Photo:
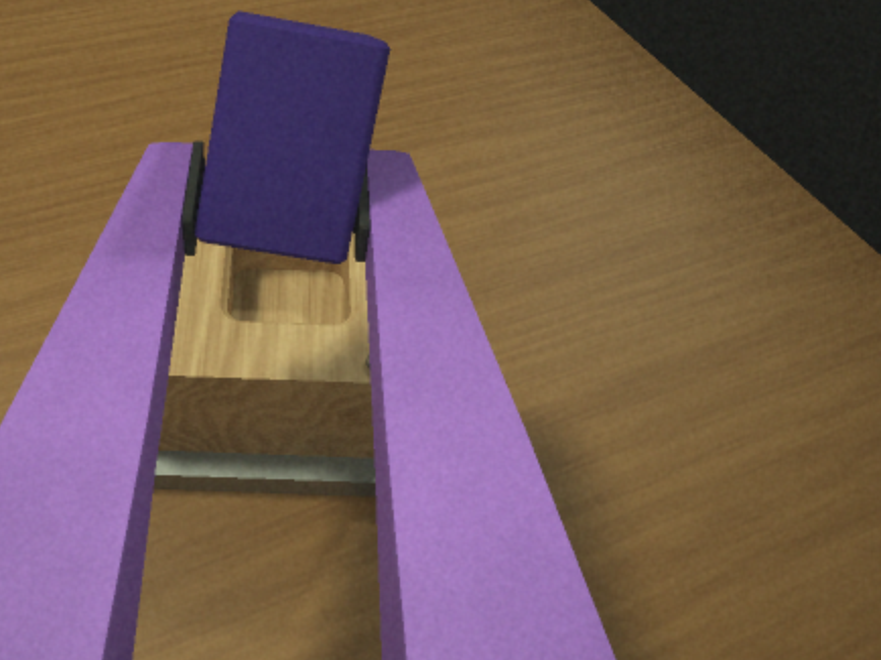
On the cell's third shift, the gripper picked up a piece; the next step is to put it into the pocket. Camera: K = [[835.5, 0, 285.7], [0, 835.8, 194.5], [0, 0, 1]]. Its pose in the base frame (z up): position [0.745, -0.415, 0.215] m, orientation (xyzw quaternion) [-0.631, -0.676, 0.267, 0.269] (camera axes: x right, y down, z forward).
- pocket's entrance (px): (290,269)
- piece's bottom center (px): (269,233)
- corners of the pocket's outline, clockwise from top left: (234,223), (348,227), (351,321), (225,316)
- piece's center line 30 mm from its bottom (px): (298,74)
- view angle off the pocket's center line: 39°
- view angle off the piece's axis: 74°
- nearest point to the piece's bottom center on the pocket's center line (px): (297,114)
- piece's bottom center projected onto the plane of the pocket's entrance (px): (266,385)
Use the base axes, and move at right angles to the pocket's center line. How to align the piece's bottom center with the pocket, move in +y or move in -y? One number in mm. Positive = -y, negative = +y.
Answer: -3.6
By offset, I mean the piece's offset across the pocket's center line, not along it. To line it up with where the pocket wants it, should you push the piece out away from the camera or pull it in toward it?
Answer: Push out
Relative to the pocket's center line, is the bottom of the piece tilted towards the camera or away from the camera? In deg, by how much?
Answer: towards, 32°
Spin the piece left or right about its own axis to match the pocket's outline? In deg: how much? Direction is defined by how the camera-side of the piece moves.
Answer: 0°
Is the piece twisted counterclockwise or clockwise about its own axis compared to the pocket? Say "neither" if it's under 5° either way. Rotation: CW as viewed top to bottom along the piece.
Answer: neither
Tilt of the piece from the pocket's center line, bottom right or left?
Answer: left
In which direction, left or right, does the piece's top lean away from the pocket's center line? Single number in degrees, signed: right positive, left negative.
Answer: +8
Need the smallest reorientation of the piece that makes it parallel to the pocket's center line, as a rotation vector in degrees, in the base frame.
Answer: [8, 32, 0]
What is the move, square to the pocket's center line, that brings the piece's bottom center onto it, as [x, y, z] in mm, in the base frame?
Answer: [-35.1, 3.6, 0.0]
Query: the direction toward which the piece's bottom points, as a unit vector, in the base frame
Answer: [0.53, -0.12, -0.84]
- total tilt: 33°
